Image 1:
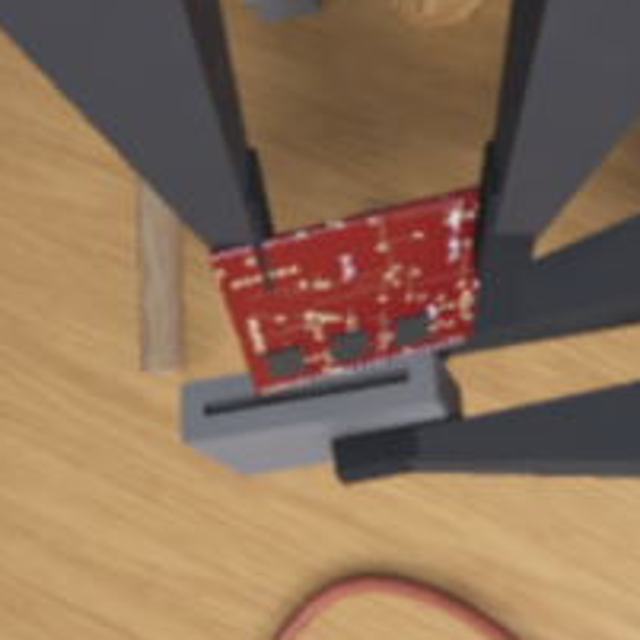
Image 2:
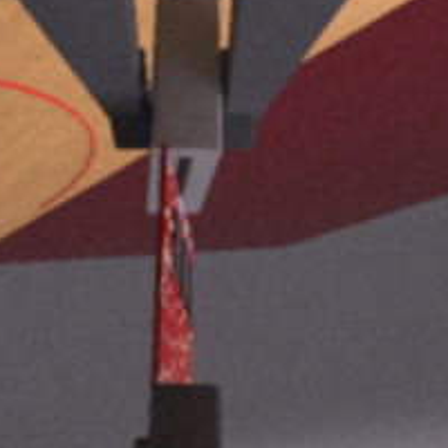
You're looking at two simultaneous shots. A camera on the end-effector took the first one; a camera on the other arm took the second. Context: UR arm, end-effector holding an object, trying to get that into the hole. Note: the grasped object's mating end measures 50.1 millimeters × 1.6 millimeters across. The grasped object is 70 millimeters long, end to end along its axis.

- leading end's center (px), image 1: (363, 365)
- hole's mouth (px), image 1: (304, 392)
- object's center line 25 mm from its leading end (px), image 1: (360, 322)
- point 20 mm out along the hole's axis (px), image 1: (275, 367)
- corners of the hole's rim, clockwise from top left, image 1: (203, 403), (408, 367), (409, 381), (203, 416)
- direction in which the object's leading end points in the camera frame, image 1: [0.00, 0.43, 0.90]
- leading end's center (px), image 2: (178, 199)
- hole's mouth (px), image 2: (179, 185)
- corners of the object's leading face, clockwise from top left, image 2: (160, 144), (168, 144), (192, 242), (186, 242)
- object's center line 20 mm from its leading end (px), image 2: (176, 278)
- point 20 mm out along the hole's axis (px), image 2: (178, 262)
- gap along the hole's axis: 7.8 mm
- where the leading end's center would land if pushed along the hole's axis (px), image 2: (178, 167)
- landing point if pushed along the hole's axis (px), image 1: (372, 375)

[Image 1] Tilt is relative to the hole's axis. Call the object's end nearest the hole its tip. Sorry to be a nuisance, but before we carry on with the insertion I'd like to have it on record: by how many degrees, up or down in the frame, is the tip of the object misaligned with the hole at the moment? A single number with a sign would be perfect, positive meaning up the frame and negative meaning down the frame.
-3°

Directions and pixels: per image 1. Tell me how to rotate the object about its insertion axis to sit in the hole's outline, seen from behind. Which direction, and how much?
Clockwise, 10 degrees

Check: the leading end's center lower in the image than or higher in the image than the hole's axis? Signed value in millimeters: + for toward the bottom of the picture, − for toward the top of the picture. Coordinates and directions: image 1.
-2.9

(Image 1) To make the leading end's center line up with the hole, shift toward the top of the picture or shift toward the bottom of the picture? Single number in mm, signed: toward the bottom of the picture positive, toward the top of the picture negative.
+2.9

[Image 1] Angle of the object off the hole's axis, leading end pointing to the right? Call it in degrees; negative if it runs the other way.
-14

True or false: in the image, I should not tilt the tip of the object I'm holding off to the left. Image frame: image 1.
True

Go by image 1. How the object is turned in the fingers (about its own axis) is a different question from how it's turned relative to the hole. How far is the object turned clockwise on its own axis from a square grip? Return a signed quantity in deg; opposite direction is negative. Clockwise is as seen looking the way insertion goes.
-14
